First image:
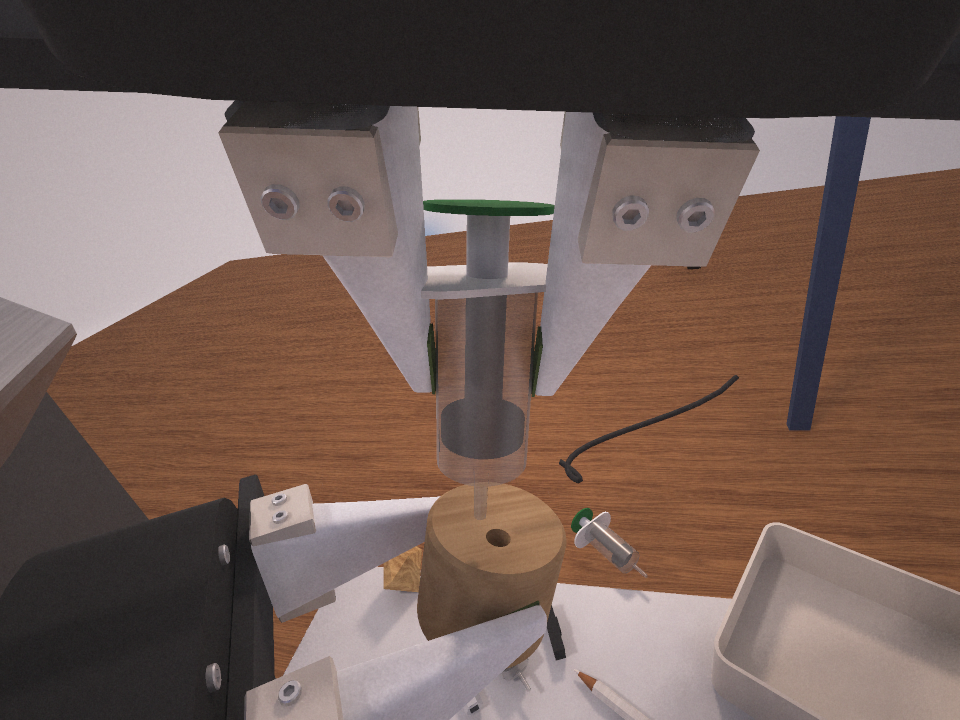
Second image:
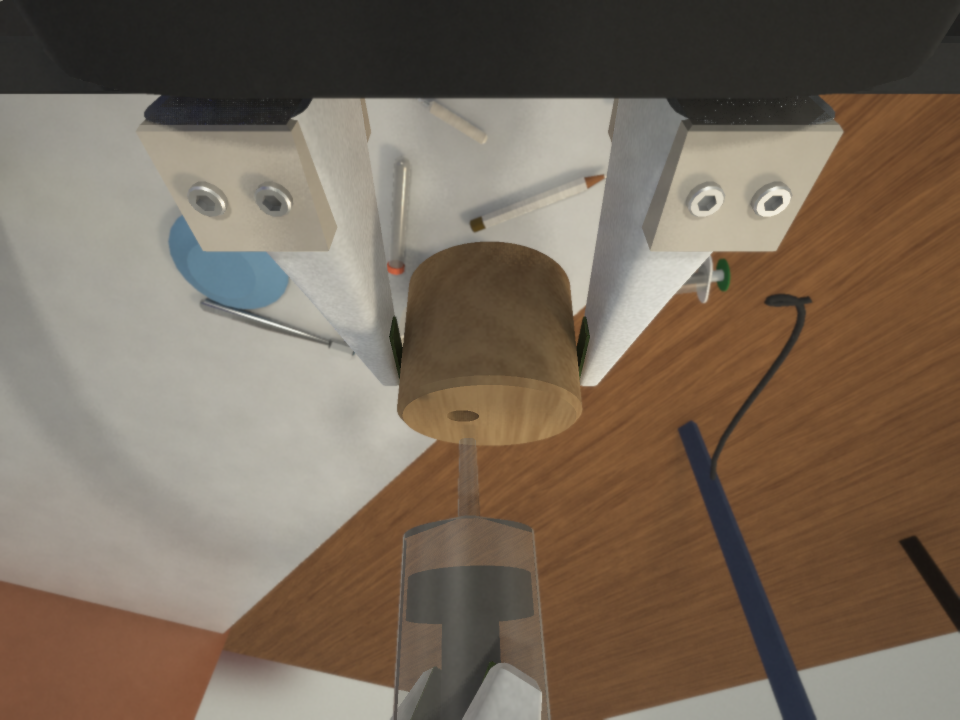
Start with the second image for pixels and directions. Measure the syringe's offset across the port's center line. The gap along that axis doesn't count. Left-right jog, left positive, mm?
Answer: 1.1 mm

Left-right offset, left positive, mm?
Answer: -1.1 mm

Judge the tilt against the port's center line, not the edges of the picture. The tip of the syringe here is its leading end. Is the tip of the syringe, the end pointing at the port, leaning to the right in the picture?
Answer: No

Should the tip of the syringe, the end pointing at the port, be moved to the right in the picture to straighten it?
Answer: Yes

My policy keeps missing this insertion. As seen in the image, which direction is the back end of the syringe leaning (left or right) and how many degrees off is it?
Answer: Right, 2 degrees

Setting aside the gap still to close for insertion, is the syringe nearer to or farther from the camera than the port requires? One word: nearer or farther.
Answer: nearer

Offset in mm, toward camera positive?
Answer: 6.1 mm

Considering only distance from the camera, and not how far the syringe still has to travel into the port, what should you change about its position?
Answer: Move it farther from the camera

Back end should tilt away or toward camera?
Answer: away

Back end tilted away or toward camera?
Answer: toward
